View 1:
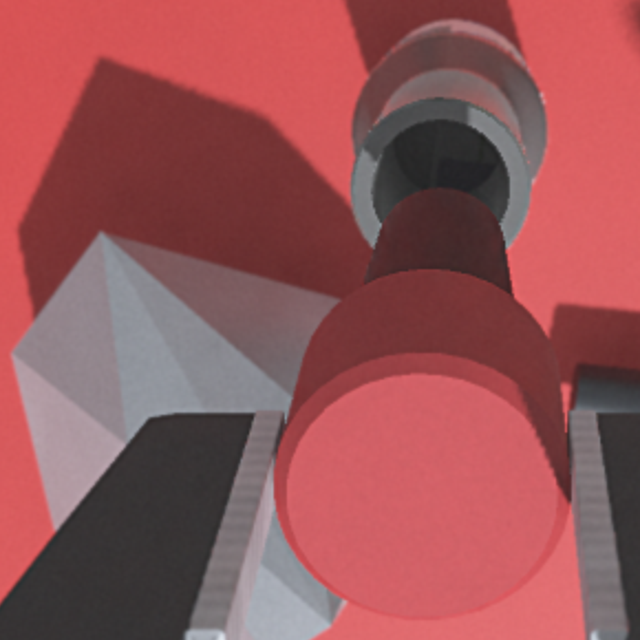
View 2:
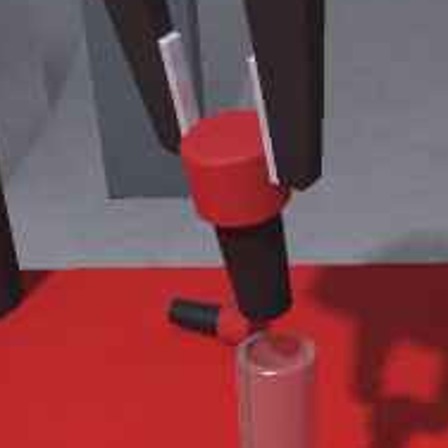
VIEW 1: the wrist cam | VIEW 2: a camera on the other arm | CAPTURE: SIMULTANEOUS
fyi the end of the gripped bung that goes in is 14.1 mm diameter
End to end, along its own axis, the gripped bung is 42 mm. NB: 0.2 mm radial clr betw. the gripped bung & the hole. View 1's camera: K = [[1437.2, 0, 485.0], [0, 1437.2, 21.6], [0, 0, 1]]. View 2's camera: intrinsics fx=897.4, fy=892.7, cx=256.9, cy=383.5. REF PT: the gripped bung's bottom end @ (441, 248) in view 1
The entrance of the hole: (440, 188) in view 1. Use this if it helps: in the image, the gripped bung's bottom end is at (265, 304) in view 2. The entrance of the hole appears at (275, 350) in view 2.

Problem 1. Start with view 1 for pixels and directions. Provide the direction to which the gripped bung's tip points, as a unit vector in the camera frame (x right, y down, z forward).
[0.00, -0.23, 0.97]
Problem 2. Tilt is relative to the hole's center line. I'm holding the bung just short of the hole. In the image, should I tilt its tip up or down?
Down
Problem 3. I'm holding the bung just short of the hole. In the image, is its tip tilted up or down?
Up
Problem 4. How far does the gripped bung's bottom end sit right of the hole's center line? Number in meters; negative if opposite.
+0.0004
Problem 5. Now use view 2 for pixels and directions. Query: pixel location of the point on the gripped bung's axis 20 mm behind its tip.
(250, 230)
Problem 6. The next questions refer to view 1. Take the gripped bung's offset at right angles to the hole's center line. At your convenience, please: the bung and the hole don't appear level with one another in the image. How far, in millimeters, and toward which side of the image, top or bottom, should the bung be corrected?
Toward the top, 3.5 mm
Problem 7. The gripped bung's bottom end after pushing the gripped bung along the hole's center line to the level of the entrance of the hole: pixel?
(444, 222)
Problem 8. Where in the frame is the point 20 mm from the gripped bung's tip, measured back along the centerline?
(433, 344)
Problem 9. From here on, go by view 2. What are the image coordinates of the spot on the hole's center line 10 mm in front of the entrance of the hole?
(275, 313)
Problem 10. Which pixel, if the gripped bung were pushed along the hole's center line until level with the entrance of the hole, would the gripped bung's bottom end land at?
(267, 357)
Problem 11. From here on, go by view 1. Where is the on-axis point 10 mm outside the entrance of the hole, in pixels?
(438, 204)
